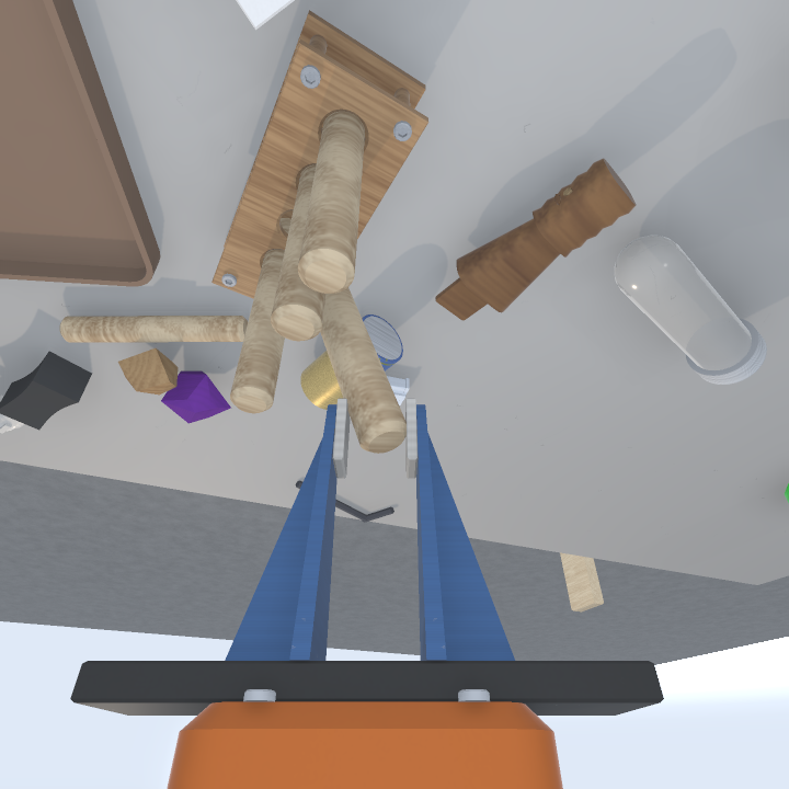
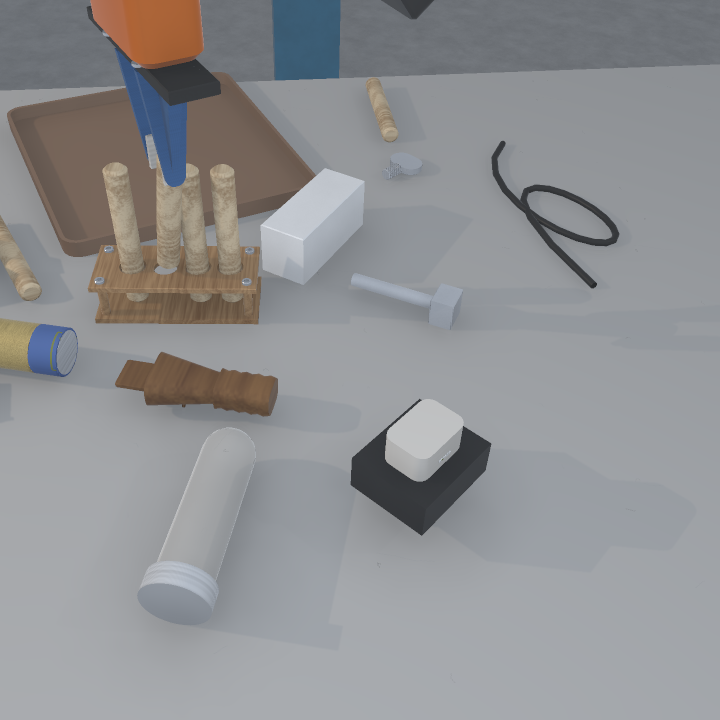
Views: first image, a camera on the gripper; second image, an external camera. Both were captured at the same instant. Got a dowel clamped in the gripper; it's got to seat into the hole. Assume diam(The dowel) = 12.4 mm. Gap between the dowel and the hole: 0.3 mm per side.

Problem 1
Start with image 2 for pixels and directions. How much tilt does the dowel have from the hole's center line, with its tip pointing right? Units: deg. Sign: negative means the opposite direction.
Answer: -5.2

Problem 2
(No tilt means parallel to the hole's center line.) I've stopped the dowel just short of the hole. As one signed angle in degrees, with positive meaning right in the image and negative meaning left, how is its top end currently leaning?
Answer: 5.2°
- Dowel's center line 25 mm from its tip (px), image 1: (324,282)
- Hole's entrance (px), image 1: (298,228)
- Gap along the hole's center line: 5.2 mm
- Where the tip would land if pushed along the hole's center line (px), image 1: (307,225)
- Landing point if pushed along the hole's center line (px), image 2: (169,268)
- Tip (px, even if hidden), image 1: (305,235)
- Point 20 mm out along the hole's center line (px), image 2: (160,237)

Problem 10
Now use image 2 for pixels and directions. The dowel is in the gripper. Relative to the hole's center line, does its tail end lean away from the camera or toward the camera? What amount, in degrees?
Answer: Toward, 18.3 degrees

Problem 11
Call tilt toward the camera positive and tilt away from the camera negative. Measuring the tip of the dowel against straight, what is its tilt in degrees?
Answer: -18.3°
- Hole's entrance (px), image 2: (165,266)
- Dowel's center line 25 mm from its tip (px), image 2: (168,234)
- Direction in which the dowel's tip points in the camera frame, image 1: [-0.32, -0.76, 0.57]
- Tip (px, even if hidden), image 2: (168,261)

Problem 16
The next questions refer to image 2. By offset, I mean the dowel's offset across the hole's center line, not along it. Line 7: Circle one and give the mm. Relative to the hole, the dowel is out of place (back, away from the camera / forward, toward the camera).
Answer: Forward, toward the camera, 2.8 mm

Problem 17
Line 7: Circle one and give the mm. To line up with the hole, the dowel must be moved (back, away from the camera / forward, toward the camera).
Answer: Back, away from the camera, 2.8 mm
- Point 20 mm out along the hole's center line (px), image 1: (291,266)
